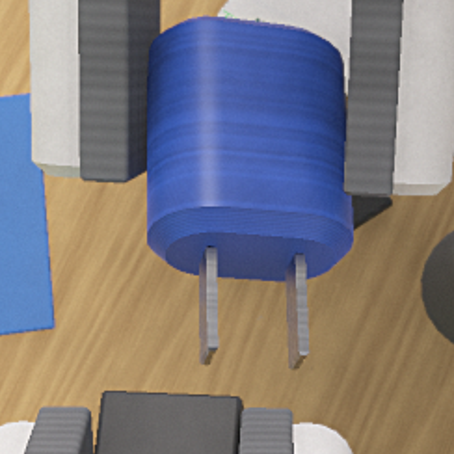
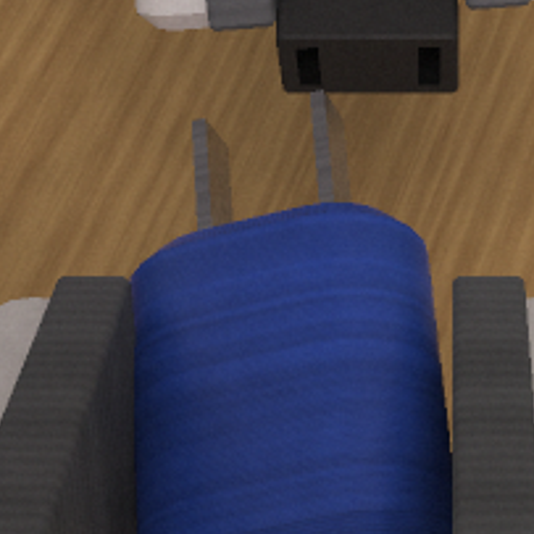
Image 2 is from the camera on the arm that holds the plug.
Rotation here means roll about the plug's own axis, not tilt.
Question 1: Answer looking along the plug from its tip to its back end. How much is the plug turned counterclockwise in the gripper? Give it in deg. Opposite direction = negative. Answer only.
-16
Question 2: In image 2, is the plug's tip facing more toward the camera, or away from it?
Away
